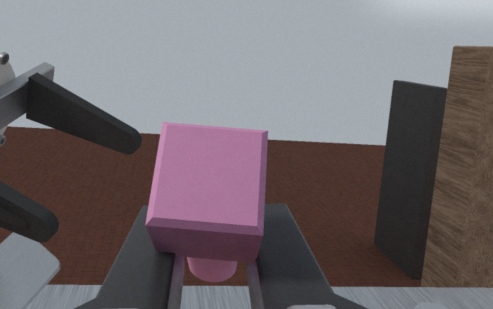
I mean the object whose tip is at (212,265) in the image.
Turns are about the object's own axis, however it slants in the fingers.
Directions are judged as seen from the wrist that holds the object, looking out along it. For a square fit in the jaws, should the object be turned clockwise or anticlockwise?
anticlockwise

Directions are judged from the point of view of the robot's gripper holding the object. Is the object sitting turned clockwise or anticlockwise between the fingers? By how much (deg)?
clockwise, 6 degrees

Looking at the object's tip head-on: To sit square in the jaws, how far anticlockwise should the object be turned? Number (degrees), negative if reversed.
-6

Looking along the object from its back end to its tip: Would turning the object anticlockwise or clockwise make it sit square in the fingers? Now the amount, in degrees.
anticlockwise, 6 degrees
